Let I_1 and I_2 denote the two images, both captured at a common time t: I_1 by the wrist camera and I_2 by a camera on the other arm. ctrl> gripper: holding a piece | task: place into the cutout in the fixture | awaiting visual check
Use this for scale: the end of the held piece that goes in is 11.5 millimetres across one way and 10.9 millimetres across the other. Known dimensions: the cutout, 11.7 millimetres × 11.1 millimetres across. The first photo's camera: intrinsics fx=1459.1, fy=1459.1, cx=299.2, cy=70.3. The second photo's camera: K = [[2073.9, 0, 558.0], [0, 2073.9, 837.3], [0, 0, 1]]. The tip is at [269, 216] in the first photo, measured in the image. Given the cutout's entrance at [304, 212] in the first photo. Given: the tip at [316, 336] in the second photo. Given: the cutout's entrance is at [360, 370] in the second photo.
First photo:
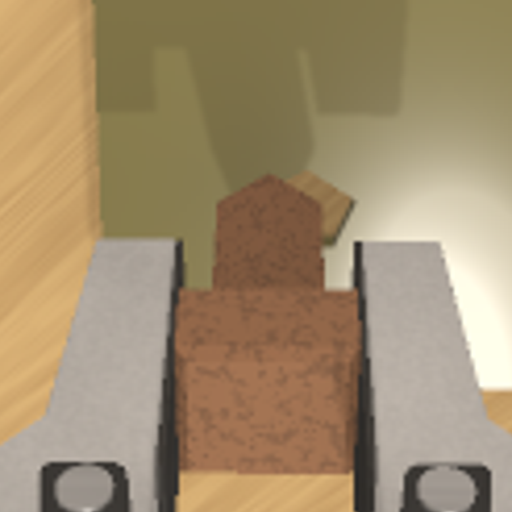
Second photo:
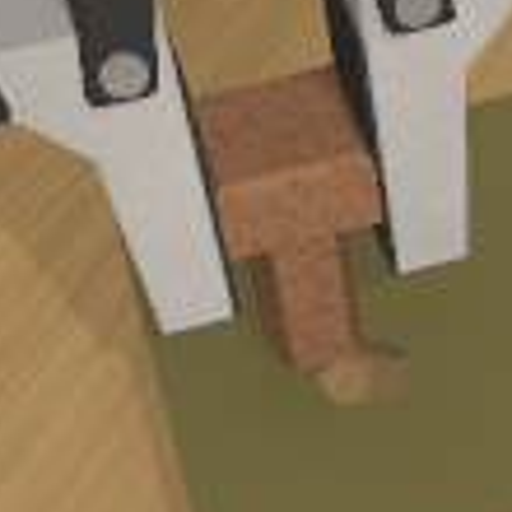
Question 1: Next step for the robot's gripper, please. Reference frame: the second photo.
Move the piece 4 mm right and 2 mm towards the camera. Then slide it straight in.
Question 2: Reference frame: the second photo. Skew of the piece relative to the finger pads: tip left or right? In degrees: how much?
0 degrees
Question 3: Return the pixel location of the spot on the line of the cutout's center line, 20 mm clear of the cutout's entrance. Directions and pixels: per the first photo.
[307, 337]
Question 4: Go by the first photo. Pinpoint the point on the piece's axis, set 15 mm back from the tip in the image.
[268, 310]
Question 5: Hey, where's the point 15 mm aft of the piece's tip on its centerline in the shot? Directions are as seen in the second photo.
[296, 235]
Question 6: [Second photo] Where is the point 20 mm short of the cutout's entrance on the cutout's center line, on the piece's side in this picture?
[336, 237]
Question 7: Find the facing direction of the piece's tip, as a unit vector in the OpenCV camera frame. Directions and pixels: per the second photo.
[0.05, 0.54, 0.84]
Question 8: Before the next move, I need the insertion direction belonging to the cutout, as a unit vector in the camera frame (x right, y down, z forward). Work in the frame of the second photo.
[0.05, 0.54, 0.84]
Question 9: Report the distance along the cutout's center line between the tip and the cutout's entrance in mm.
4 mm
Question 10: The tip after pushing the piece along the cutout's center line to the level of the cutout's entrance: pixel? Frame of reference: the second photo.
[321, 362]
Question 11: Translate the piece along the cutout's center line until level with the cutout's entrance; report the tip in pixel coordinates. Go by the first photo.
[269, 192]
